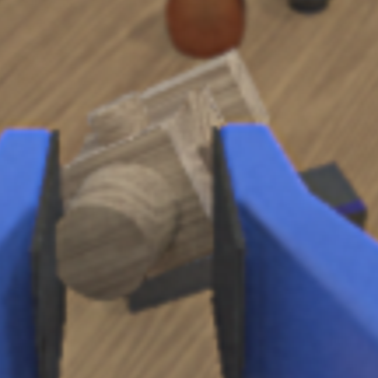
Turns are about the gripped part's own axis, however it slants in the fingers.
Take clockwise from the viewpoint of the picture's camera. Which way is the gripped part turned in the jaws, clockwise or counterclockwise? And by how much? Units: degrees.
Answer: Counterclockwise, 25.3°
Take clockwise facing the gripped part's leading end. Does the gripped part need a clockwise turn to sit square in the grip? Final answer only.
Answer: No
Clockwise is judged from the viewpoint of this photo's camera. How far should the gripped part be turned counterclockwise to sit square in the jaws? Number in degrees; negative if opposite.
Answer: -25.3
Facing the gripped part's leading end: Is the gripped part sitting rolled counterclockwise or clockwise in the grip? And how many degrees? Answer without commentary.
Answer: Clockwise, 25.3°
